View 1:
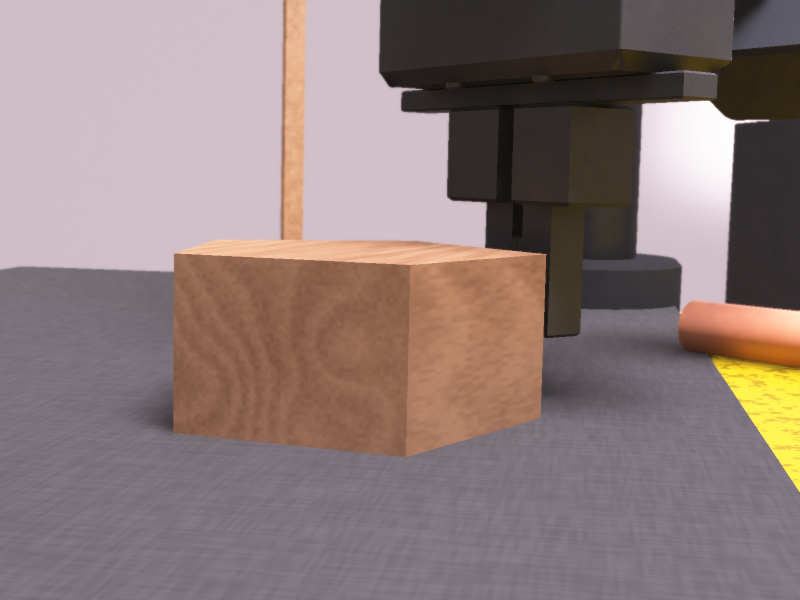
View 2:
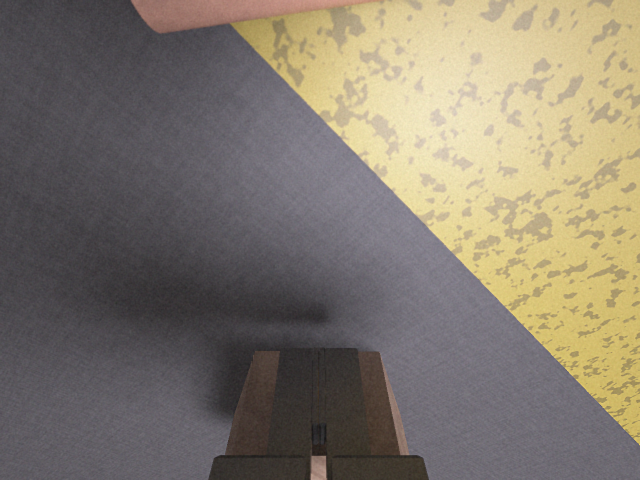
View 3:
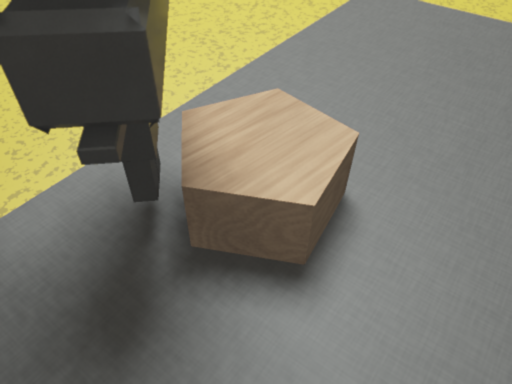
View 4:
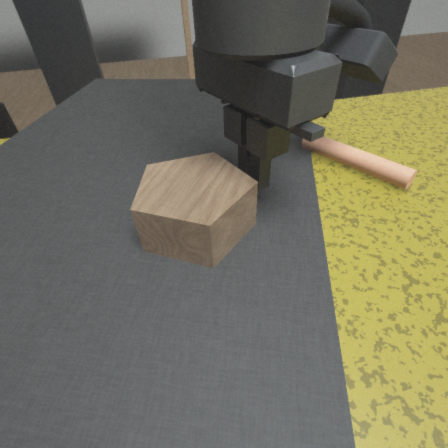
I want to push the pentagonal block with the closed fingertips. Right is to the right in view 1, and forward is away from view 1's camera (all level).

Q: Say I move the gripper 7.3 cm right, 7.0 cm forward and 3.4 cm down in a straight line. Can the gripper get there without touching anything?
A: No
